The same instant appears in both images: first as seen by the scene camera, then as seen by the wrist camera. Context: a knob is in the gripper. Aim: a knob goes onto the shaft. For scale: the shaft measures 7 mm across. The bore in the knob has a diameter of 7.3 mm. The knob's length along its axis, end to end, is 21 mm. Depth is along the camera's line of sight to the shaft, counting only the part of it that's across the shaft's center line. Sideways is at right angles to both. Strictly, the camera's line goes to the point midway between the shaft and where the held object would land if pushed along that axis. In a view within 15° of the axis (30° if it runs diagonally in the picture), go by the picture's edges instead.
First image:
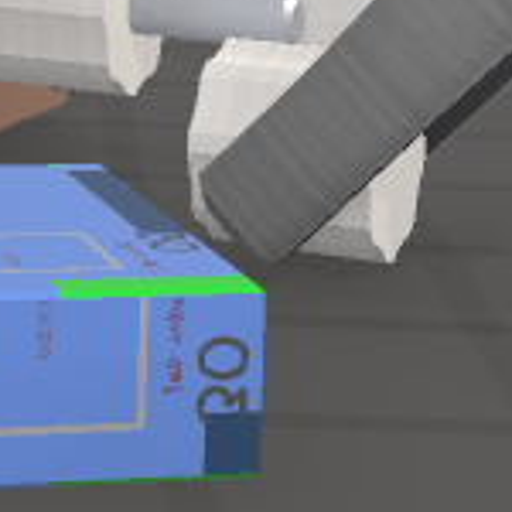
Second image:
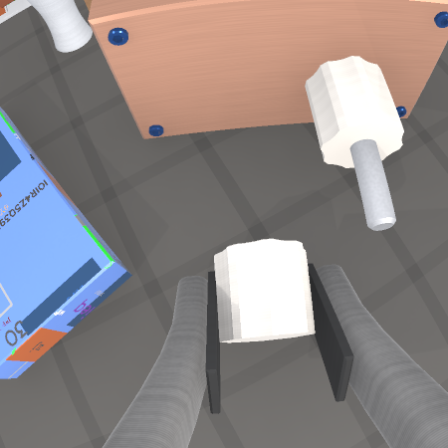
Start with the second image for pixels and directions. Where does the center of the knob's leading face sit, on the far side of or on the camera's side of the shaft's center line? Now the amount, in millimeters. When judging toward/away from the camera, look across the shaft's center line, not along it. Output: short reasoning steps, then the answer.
The second image: leading end at (260, 252), shaft at (382, 226)
The first image: leading end at (220, 137), shaft at (297, 22)
Let g be the gap along the axis, d the offset away from the second image's camera, and s the offset to the right in the second image
s ≈ -29.9 mm
In the second image it looks 0.0 mm out along the axis: 0.96 g + 0.28 d + 0.05 s = 0.0
In the first image it looks 13.8 mm across the axis (down is positive): 0.93 d - 0.37 s = 13.8
Solving: g = 0.7 mm, d = 2.9 mm
Final answer: 2.9 mm to the far side

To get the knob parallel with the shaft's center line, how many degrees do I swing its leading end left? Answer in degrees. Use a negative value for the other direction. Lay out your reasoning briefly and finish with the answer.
Leading end at (260, 252)
20 mm back along its center line: (267, 335)
If it were straight, that would be at (267, 335)
The difference has a component of 0.3 px right
At about 4.26 px/mm, that's 0.3 / 4.26 = 0.1 mm
Its back end leans asin(0.1 / 20) = 0° that way
Final answer: 0

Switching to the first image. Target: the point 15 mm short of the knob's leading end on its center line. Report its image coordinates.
(348, 152)

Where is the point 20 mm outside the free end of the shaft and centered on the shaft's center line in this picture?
(456, 38)

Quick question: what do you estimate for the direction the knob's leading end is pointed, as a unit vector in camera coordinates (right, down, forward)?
[-0.90, -0.03, 0.44]

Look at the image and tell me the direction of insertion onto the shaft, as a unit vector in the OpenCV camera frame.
[-0.90, -0.03, 0.44]

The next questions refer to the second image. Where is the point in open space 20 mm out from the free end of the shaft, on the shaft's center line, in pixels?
(397, 314)

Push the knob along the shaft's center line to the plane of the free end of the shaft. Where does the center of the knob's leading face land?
(259, 250)

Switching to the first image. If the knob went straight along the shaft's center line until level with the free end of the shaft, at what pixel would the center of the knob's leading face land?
(215, 136)

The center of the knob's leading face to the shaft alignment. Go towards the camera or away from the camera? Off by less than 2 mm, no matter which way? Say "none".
Away
